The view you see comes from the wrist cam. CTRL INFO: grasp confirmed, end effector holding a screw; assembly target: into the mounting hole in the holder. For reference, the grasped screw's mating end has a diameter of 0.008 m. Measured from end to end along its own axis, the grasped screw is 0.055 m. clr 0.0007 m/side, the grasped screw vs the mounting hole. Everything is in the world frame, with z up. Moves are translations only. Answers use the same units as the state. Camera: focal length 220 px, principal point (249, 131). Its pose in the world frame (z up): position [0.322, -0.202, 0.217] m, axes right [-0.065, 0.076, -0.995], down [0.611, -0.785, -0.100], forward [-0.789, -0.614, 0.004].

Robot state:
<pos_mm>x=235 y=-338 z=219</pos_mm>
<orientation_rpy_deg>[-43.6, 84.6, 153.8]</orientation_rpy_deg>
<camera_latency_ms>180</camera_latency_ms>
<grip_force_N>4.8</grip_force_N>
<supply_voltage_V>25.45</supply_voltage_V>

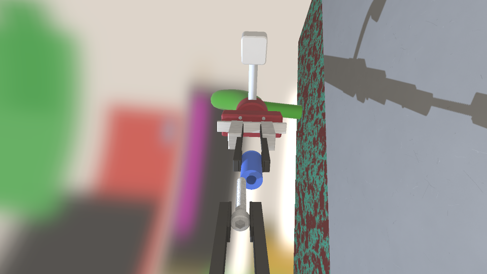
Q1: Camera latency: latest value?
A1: 180 ms
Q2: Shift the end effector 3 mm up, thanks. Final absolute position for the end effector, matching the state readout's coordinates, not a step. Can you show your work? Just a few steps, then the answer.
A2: Now at x=235 y=-338 z=219
Move by x=0 y=0 z=3
x: 235 + 0 = 235
y: -338 + 0 = -338
z: 219 + 3 = 222
Answer: x=235 y=-338 z=222
